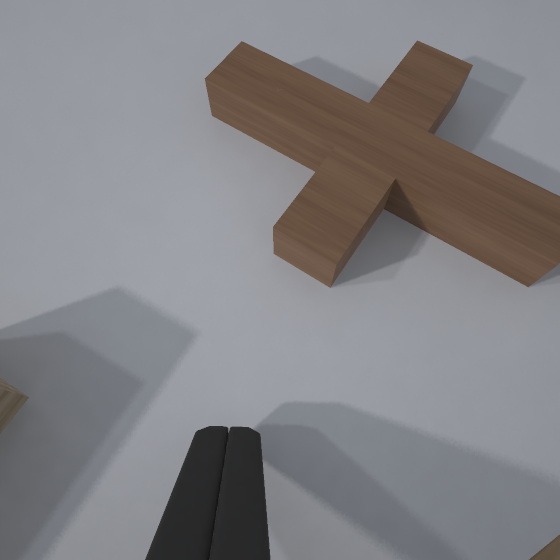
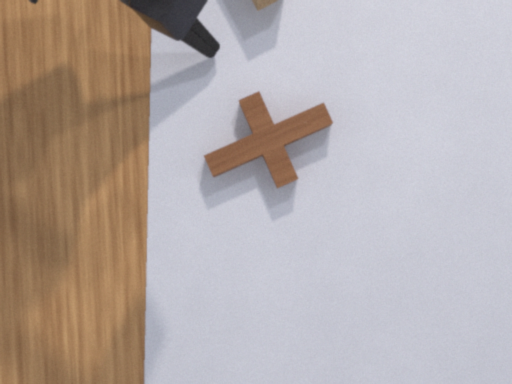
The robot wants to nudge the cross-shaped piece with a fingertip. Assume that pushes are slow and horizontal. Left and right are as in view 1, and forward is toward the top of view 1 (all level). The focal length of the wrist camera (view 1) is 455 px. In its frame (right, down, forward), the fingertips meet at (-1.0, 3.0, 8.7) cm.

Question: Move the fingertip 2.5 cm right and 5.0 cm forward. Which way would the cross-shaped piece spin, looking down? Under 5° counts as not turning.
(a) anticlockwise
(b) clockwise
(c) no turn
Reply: c
